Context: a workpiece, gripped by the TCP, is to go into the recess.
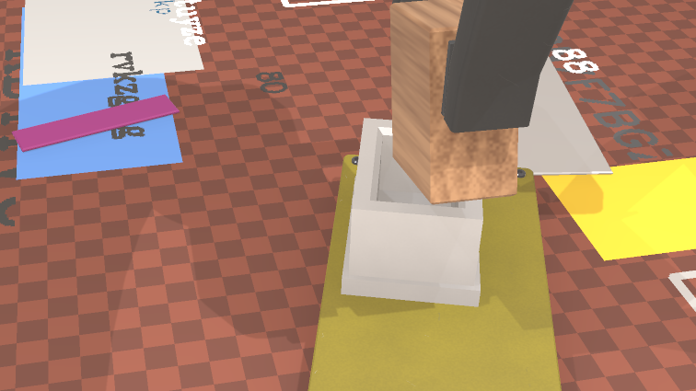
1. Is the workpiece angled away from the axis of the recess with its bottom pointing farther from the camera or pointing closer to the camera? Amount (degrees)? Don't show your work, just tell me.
closer, 13°
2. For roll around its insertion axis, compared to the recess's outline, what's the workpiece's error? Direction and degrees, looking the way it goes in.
Counterclockwise 17°
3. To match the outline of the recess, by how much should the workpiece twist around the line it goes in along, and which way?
Clockwise, 17°.
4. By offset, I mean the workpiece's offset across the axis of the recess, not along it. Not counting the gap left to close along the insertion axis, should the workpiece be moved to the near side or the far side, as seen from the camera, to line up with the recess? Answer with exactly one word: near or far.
far
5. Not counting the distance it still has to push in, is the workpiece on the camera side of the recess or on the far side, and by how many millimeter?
On the camera side, 34.2 mm.
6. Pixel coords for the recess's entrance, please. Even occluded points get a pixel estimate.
(419, 165)
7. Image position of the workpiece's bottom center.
(451, 177)
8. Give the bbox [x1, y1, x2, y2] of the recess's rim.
[376, 130, 459, 204]
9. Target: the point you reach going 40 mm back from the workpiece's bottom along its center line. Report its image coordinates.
(451, 43)
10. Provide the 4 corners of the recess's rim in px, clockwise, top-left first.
(383, 130), (457, 135), (459, 204), (376, 197)
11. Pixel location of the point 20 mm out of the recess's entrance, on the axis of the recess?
(423, 113)
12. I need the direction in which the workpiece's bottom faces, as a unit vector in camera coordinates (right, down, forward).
[0.05, 0.95, 0.31]
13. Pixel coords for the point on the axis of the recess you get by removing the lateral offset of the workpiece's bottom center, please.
(423, 114)
